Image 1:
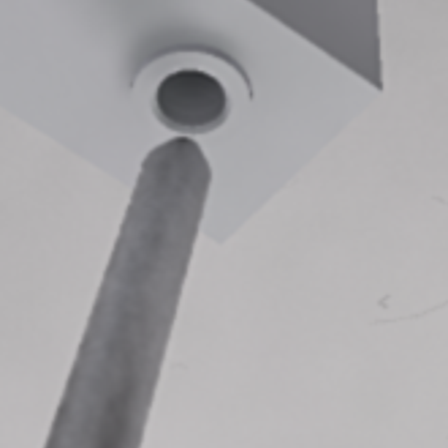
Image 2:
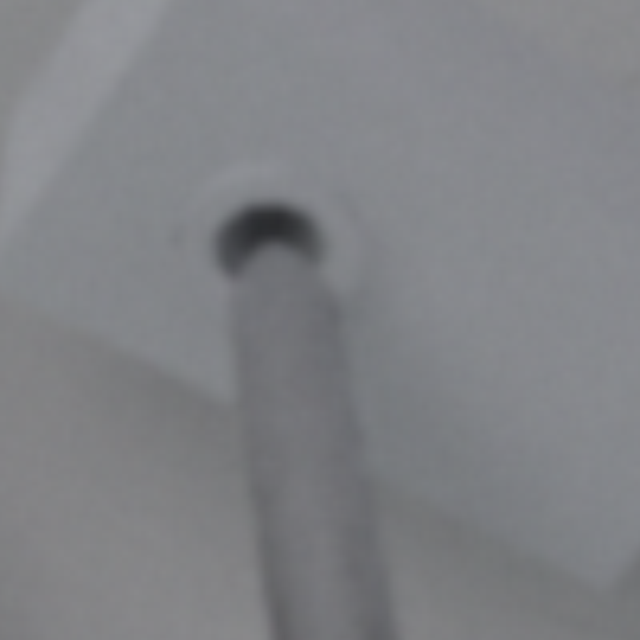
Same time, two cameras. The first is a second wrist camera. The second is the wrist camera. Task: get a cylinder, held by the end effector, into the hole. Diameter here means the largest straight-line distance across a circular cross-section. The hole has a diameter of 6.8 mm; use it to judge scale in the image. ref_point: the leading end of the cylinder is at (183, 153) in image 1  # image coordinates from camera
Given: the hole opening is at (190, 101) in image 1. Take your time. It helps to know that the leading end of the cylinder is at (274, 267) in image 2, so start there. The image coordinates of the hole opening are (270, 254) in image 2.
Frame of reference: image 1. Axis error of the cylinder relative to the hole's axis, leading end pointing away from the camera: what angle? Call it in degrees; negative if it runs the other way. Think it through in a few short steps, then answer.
Leading end at (183, 153)
30 mm back along its center line: (125, 341)
If it were straight, that would be at (157, 388)
The difference has a component of 38.4 px toward the camera
At about 9.16 px/mm, that's 38.4 / 9.16 = 4.2 mm
Its tail end leans asin(4.2 / 30) = 8° that way, so its leading end points away from the camera
Answer: +8

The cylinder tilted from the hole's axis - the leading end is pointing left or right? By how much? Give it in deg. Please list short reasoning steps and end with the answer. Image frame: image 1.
Leading end at (183, 153)
30 mm back along its center line: (125, 341)
If it were straight, that would be at (157, 388)
The difference has a component of 36.7 px left
At about 12.78 px/mm, that's 36.7 / 12.78 = 2.9 mm
Its tail end leans asin(2.9 / 30) = 6° that way, so its leading end points right
Answer: 6 degrees right
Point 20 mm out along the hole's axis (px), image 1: (175, 239)
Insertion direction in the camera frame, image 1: [0.10, -0.56, 0.83]
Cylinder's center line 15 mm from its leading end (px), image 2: (302, 437)
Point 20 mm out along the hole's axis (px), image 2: (272, 441)
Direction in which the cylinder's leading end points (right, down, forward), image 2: [-0.19, -0.65, 0.73]
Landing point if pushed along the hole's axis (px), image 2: (273, 223)
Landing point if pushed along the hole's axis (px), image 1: (186, 120)

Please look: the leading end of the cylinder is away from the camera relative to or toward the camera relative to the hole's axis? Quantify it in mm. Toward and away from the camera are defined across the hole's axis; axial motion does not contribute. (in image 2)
2.3 mm toward
